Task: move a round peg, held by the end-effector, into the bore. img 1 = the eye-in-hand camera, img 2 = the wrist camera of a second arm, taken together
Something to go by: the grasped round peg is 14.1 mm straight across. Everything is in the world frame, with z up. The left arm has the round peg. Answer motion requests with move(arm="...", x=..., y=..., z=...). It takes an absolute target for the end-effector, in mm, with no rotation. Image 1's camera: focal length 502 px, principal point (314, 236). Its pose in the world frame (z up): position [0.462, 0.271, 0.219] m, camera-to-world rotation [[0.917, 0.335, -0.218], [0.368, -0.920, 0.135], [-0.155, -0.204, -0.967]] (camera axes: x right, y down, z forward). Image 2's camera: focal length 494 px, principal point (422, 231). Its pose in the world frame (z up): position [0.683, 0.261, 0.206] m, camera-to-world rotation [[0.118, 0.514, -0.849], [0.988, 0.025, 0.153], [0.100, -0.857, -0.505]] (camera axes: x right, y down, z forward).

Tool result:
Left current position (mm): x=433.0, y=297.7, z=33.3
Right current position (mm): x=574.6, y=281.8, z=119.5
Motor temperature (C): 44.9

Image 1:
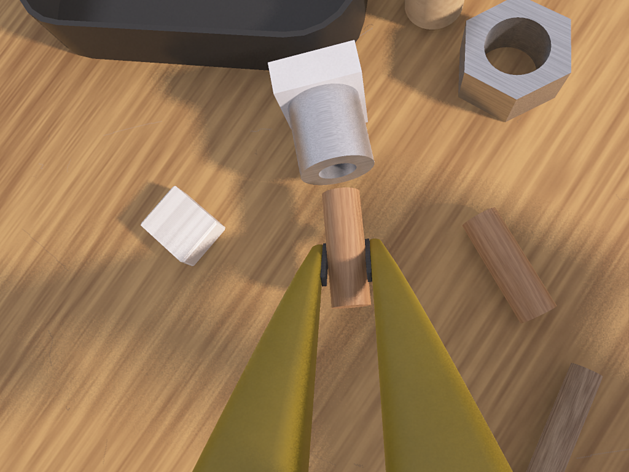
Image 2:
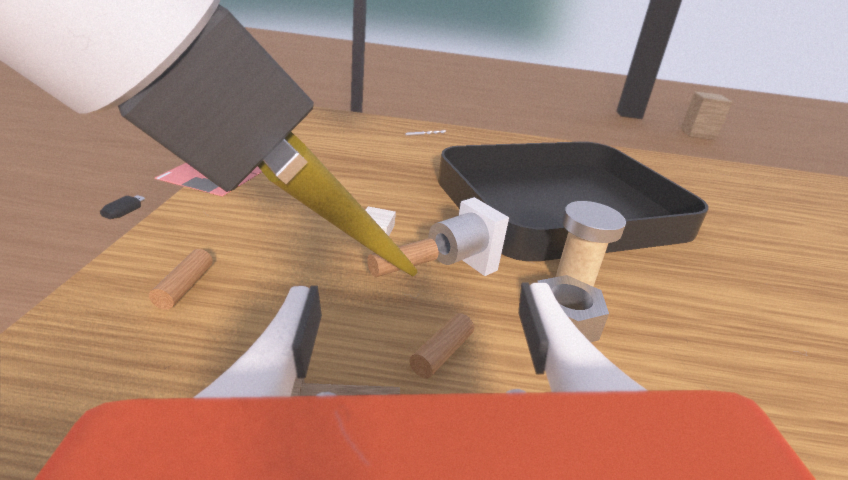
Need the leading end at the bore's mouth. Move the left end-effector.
move(arm="left", x=429.1, y=305.0, z=34.8)
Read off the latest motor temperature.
44.9 C
